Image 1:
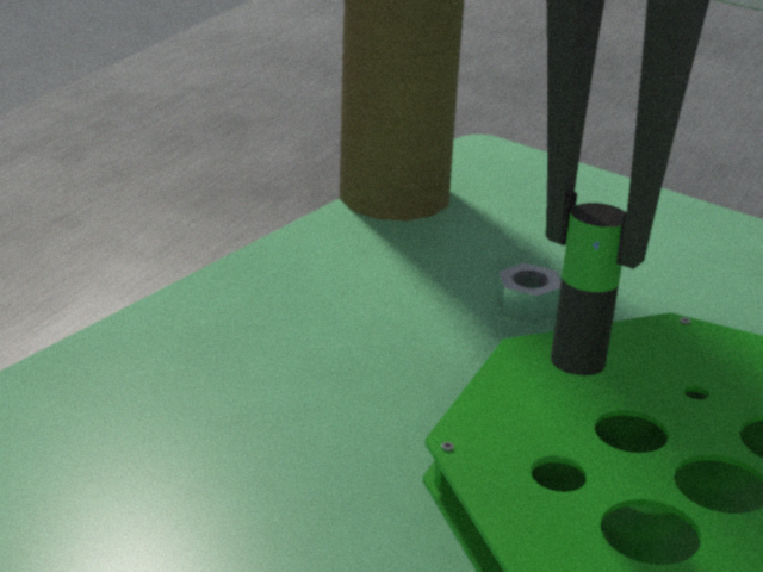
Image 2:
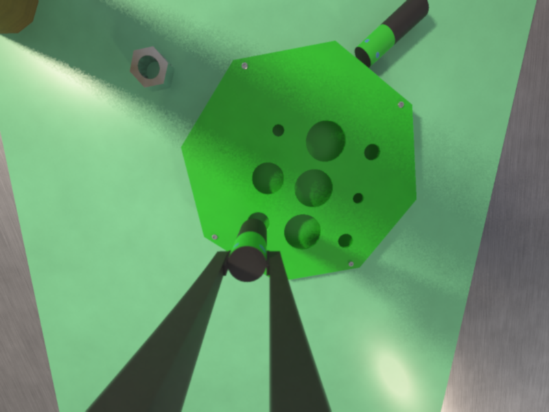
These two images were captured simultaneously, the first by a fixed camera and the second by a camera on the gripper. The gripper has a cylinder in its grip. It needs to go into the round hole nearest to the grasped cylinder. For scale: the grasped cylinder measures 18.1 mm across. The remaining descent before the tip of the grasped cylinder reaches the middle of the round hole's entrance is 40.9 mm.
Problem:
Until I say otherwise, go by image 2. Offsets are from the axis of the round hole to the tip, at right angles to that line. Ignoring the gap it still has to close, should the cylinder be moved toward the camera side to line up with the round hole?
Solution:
No

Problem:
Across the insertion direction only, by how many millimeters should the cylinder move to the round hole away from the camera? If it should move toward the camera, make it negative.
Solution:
+6.3 mm

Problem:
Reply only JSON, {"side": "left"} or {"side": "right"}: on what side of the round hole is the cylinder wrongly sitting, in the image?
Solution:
{"side": "left"}

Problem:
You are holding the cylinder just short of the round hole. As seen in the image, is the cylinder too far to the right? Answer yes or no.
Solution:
No

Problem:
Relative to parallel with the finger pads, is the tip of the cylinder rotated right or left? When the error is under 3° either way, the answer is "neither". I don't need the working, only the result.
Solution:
neither

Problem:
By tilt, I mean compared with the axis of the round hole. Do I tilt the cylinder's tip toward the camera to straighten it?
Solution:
Yes.

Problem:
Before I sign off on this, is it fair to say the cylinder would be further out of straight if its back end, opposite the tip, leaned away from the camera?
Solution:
No
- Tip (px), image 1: [577, 361]
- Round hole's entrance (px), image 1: [559, 473]
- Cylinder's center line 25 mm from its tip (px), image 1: [588, 293]
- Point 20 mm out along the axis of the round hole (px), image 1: [565, 424]
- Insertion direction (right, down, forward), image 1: [-0.03, 0.87, 0.49]
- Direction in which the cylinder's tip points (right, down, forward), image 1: [-0.06, 0.88, 0.46]
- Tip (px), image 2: [253, 231]
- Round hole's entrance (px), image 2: [258, 223]
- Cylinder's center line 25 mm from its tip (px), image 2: [251, 244]
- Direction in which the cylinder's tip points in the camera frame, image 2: [-0.03, -0.19, 0.98]
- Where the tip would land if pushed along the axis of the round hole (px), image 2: [256, 215]
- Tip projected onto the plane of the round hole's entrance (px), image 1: [565, 462]
